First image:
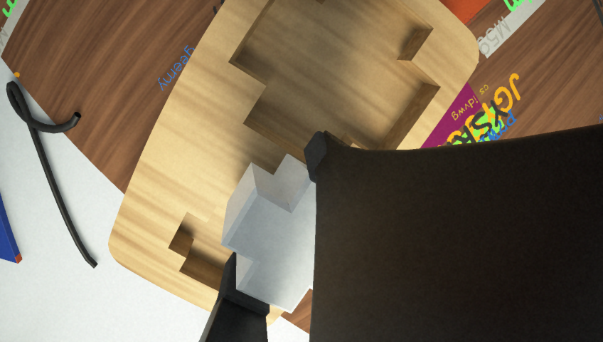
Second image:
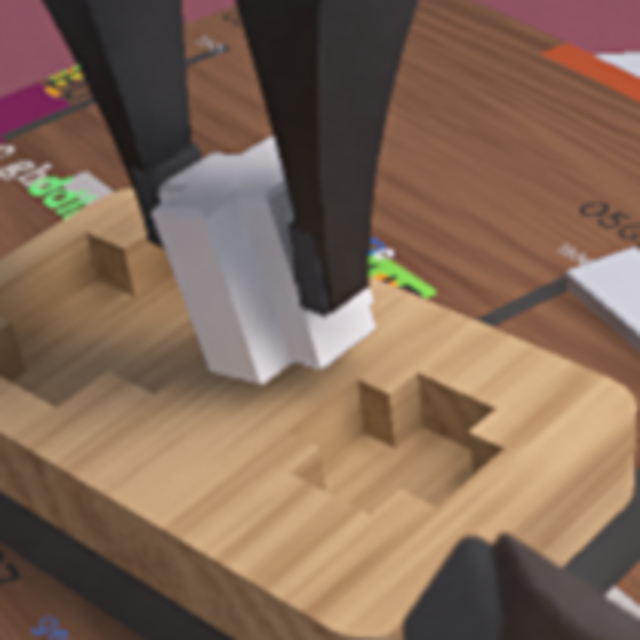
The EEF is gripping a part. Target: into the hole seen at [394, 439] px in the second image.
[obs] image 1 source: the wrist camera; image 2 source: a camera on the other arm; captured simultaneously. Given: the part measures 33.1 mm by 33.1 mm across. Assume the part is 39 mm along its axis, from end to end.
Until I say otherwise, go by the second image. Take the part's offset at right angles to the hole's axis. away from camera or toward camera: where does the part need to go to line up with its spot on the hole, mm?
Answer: toward camera, 30.2 mm
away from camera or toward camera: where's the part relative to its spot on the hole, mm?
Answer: away from camera, 30.2 mm
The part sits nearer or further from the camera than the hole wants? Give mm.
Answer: Further, 30.2 mm.
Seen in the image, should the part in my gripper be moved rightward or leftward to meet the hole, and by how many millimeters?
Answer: Rightward, 17.2 mm
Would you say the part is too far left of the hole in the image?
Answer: Yes
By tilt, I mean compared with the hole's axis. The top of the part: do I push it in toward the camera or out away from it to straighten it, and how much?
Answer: In toward the camera, 10 degrees
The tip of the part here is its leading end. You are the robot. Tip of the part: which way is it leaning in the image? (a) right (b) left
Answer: a
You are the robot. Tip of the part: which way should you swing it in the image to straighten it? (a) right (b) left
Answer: b
